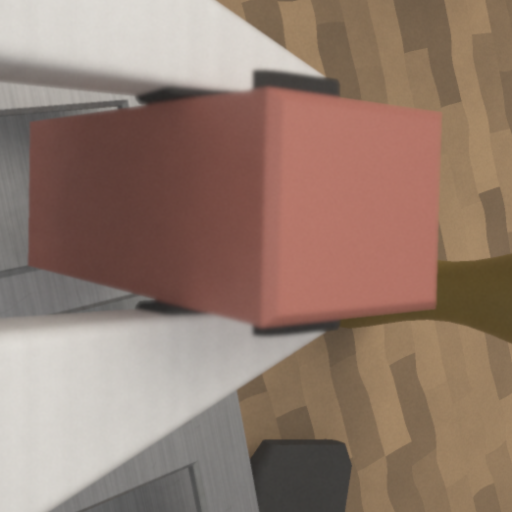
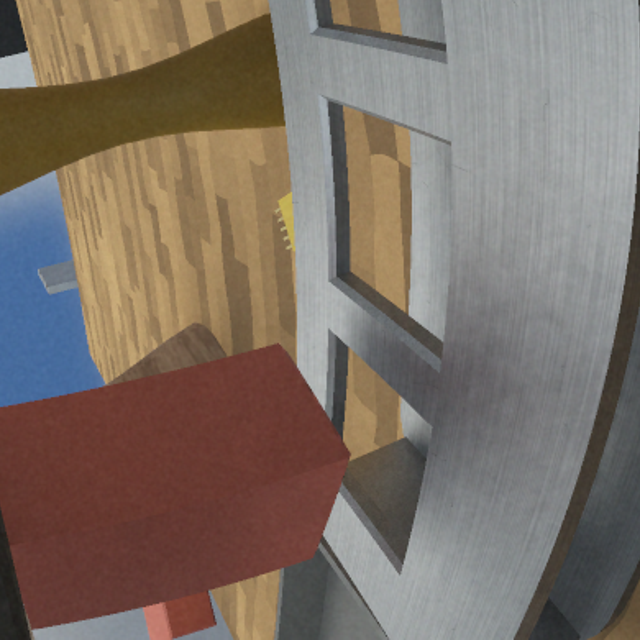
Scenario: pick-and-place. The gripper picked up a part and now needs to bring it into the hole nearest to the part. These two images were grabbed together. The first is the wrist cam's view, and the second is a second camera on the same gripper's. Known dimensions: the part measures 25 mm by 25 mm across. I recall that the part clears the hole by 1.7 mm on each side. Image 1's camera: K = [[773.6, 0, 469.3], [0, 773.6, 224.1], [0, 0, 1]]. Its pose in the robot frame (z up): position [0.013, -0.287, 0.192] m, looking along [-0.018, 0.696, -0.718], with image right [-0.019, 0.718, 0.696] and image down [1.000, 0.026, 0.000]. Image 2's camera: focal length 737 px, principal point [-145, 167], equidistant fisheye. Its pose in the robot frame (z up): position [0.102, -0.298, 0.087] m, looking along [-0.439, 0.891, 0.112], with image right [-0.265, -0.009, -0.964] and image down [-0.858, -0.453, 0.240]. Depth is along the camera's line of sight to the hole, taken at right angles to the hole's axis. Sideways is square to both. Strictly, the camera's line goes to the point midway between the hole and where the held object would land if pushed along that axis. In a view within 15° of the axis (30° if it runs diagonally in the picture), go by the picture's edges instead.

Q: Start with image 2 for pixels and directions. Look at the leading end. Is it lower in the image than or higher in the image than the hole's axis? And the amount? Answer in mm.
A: higher, 4 mm

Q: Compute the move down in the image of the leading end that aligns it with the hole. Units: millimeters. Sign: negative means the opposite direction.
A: 4

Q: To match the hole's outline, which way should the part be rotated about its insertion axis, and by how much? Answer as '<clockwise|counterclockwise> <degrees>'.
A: counterclockwise 11.0

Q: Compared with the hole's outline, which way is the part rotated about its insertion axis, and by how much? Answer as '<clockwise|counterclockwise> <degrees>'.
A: clockwise 11.0

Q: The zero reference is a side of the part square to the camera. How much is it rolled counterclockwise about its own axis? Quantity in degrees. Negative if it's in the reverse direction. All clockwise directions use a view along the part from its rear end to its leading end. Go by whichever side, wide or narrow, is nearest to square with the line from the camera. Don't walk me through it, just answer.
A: 35.5
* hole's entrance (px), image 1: [63, 184]
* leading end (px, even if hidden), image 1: [101, 195]
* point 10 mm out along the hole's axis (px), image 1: [81, 182]
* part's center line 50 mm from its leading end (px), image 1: [236, 202]
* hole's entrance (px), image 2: [368, 451]
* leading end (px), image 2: [305, 450]
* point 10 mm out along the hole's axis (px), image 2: [315, 472]
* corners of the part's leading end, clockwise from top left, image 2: [287, 351], [351, 454], [318, 545], [269, 446]
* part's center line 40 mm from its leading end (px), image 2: [59, 513]
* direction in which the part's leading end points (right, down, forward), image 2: [0.98, -0.19, -0.12]
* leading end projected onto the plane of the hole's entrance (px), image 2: [361, 427]
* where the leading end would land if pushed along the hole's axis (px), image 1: [81, 197]

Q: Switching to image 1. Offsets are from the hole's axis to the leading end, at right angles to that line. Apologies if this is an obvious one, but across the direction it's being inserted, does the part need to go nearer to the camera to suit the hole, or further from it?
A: nearer

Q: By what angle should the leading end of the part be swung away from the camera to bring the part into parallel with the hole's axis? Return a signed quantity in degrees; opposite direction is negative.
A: 1.2
